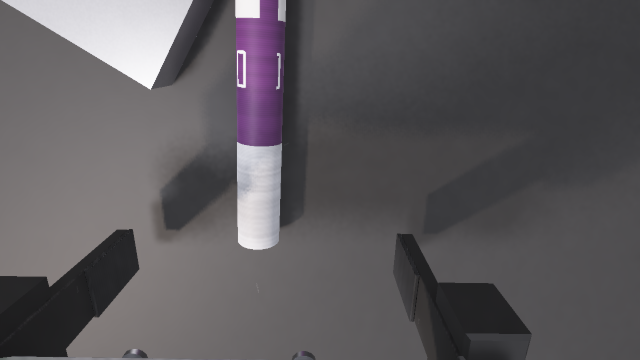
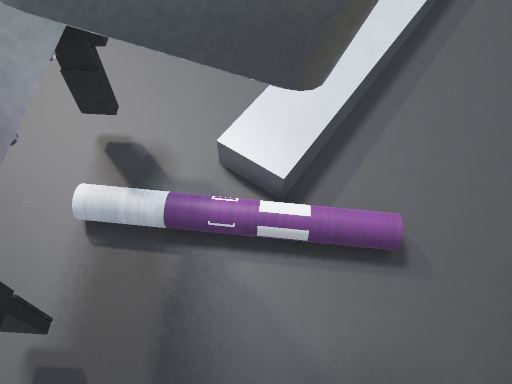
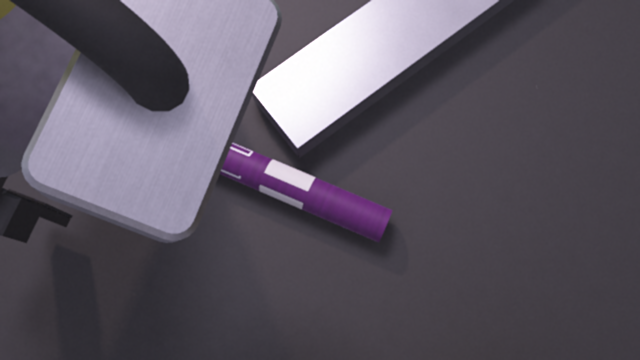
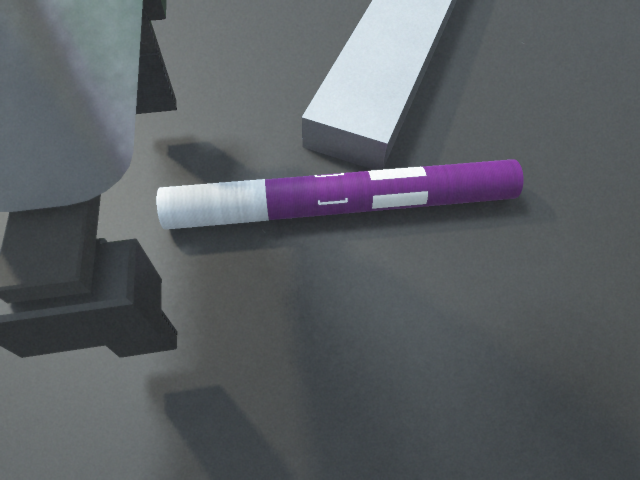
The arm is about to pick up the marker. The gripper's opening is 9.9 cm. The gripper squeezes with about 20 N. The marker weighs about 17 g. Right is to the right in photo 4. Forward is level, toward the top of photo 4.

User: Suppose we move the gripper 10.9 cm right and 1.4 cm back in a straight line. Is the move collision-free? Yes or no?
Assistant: No
